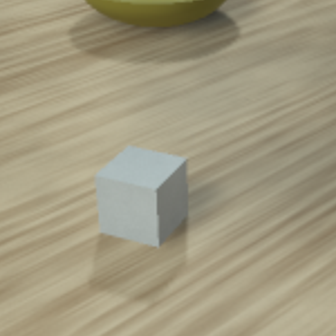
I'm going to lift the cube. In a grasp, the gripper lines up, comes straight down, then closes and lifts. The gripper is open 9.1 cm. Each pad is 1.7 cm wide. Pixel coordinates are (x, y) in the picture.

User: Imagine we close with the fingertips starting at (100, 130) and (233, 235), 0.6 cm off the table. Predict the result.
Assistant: It slips out as the fingers close.
